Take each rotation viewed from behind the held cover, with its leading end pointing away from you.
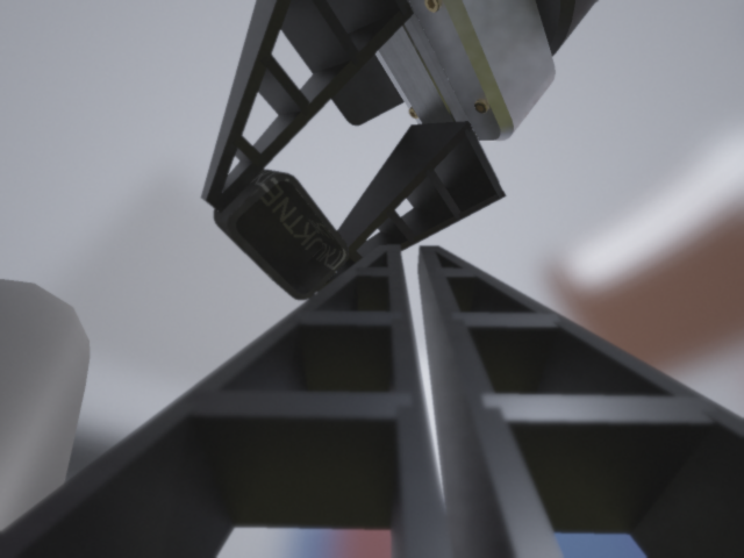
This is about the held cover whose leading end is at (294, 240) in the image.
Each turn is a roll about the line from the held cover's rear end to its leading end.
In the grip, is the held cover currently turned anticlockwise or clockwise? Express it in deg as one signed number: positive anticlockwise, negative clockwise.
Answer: 7
